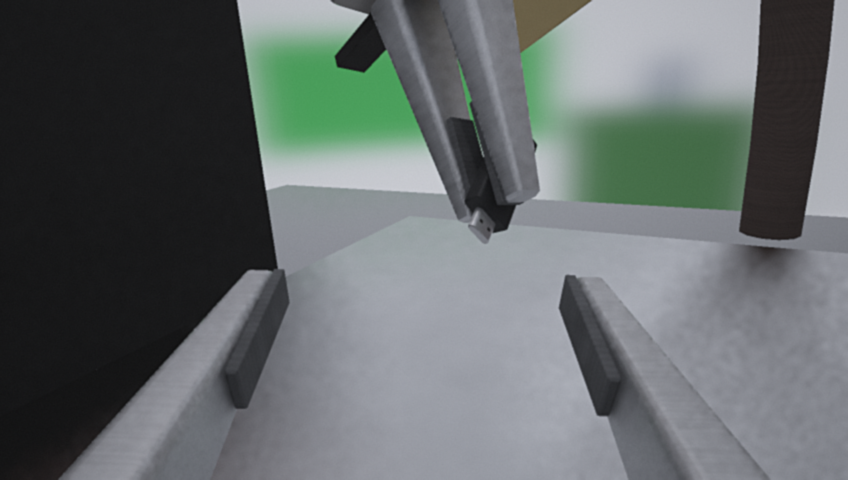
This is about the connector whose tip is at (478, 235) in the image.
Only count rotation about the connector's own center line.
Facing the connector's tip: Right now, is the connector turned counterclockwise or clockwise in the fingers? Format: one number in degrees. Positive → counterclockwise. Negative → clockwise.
-8
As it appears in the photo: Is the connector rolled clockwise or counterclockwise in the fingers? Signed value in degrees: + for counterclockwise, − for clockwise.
-8
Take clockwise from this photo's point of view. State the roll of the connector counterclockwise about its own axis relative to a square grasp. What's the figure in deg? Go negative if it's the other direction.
-8
